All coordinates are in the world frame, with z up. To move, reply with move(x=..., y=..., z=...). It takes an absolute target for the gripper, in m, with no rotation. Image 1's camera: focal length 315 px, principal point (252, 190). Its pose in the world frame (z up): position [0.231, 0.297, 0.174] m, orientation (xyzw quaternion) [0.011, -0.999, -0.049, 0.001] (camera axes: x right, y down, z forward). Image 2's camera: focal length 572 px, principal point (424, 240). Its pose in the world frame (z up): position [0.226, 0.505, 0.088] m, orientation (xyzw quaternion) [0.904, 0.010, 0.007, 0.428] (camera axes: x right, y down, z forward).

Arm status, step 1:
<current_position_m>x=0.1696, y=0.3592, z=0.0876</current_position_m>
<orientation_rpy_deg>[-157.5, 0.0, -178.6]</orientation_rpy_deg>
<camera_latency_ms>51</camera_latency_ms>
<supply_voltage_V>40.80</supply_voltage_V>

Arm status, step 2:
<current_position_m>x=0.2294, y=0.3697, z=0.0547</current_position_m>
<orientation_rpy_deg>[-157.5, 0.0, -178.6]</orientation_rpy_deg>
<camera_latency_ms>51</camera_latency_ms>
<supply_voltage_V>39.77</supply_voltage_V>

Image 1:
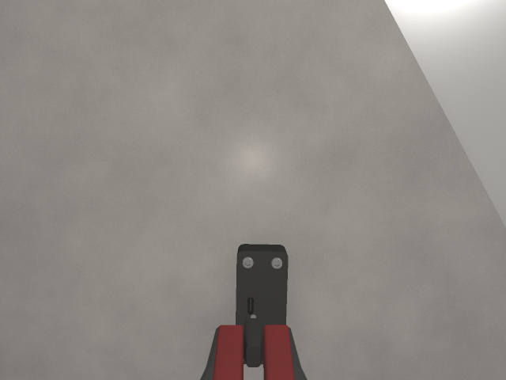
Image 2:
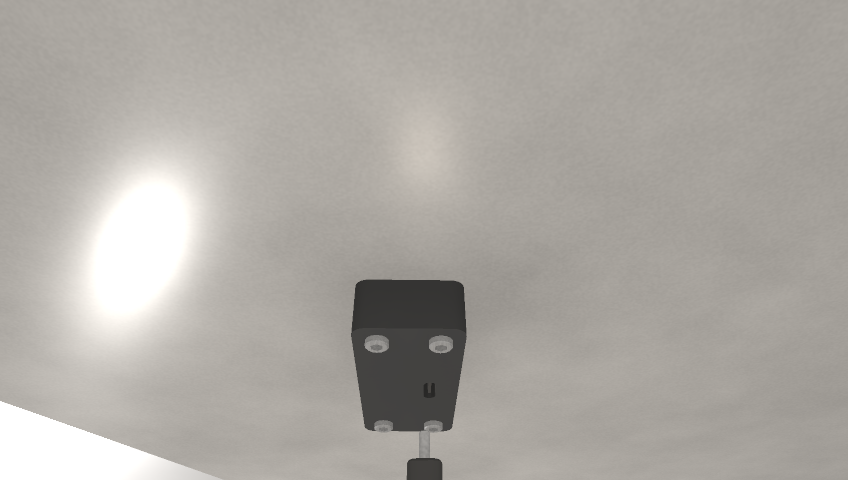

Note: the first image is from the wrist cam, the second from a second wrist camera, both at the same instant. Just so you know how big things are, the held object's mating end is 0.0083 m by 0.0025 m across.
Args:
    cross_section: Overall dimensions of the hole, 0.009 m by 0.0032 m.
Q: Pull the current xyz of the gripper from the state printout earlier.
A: x=0.2294, y=0.3697, z=0.0547
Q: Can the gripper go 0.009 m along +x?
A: move(x=0.2384, y=0.3697, z=0.0547)
